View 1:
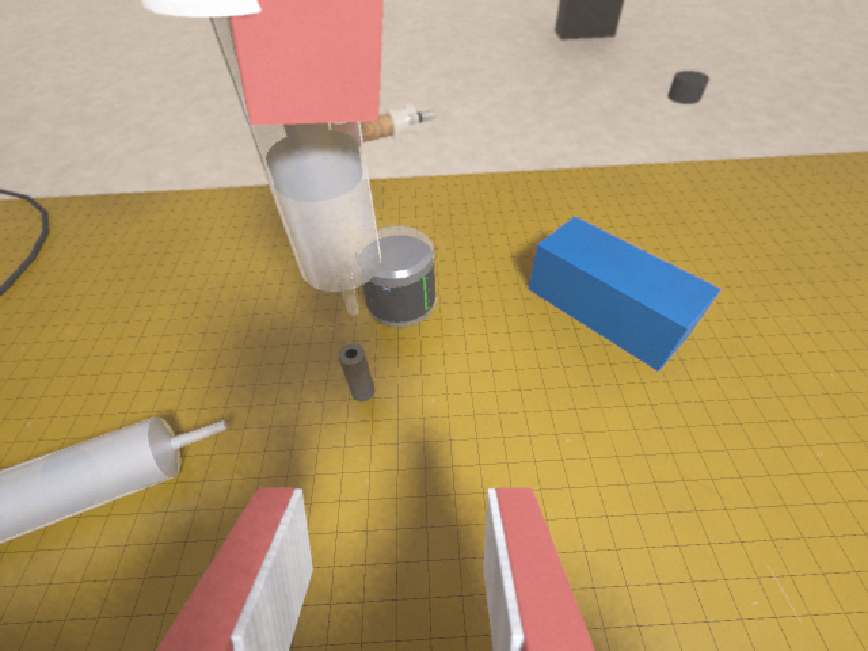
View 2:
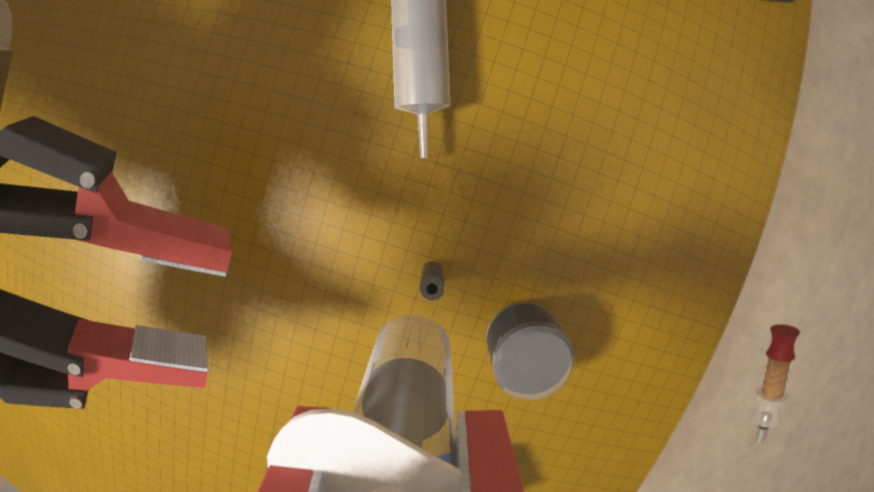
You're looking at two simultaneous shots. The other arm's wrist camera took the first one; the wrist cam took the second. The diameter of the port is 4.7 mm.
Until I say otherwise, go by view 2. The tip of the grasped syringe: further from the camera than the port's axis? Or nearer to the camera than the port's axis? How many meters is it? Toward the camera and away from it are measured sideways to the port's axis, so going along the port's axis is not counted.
further, 0.005 m
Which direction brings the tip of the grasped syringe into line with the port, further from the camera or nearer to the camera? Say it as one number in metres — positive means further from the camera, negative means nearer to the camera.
-0.005
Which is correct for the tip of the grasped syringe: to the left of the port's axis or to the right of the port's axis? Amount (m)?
left, 0.005 m
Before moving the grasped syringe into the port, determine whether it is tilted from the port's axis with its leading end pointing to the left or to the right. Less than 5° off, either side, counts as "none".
none
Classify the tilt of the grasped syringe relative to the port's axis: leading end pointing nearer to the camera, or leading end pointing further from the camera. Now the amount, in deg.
0°
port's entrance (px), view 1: [351, 353]
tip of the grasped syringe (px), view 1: [353, 311]
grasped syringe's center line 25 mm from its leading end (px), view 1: [338, 251]
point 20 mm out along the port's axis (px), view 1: [340, 318]
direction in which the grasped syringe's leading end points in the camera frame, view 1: [0.02, 0.63, 0.77]
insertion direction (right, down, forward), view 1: [0.03, 0.64, 0.77]
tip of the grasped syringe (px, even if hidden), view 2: [416, 324]
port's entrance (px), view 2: [432, 288]
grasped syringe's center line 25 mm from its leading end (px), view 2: [412, 355]
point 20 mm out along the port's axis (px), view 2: [431, 305]
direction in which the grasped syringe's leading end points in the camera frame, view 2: [0.01, -0.20, 0.98]
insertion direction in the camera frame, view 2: [0.00, -0.19, 0.98]
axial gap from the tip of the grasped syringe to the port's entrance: 0.027 m
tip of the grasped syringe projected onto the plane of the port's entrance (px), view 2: [419, 299]
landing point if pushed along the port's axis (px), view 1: [366, 359]
